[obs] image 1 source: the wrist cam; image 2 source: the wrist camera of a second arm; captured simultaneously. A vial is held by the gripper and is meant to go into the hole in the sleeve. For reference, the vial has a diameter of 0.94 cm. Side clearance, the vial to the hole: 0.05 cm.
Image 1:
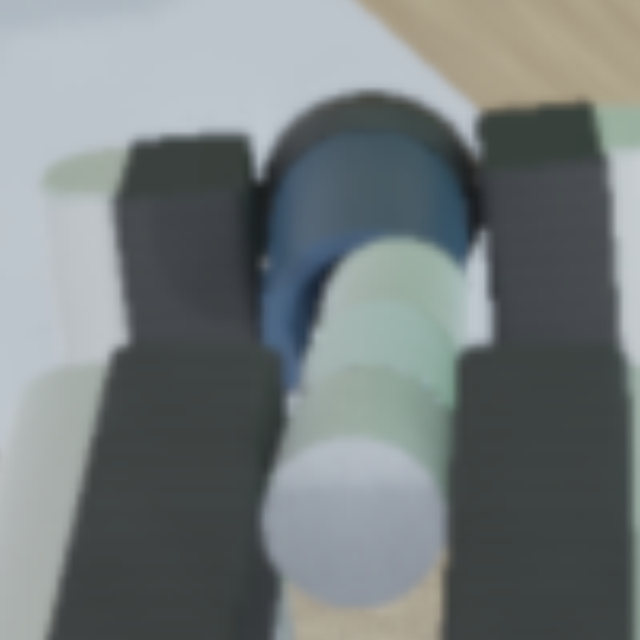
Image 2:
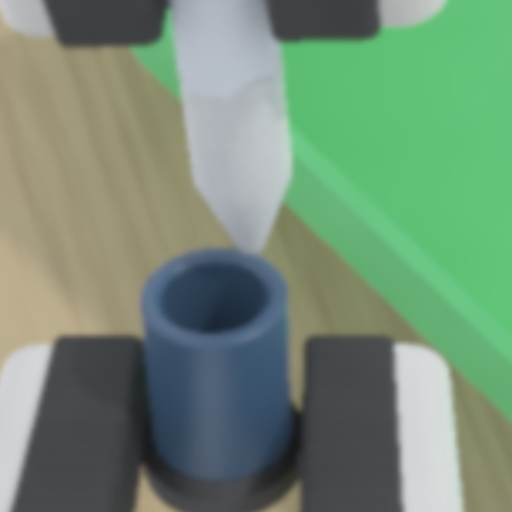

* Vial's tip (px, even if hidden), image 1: (409, 264)
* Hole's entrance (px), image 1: (365, 329)
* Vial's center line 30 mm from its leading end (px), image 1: (369, 452)
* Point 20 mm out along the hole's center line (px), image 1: (361, 479)
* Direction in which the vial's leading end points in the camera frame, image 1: [0.01, -0.19, 0.98]
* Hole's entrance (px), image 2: (214, 292)
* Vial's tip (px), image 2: (251, 246)
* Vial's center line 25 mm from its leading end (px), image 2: (224, 16)
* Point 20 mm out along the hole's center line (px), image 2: (202, 120)
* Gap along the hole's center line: 1 mm
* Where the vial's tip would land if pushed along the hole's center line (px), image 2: (252, 257)
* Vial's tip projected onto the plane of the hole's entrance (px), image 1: (409, 255)

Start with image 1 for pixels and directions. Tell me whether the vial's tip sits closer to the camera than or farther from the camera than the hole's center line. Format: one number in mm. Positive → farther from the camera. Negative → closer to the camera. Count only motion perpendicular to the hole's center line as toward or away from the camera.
-5

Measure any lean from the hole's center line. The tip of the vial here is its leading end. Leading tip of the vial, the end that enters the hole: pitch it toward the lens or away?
Toward the lens

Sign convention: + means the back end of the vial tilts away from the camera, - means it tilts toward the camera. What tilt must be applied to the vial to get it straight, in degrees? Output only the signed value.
+5

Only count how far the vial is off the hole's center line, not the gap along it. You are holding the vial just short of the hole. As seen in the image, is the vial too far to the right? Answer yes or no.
Yes

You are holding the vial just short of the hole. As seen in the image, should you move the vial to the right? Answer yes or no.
No

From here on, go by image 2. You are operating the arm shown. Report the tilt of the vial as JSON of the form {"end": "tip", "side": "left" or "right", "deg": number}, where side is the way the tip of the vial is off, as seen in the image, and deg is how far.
{"end": "tip", "side": "right", "deg": 3}

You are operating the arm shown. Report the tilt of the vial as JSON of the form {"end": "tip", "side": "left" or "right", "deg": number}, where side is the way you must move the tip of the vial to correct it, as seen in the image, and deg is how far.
{"end": "tip", "side": "left", "deg": 3}
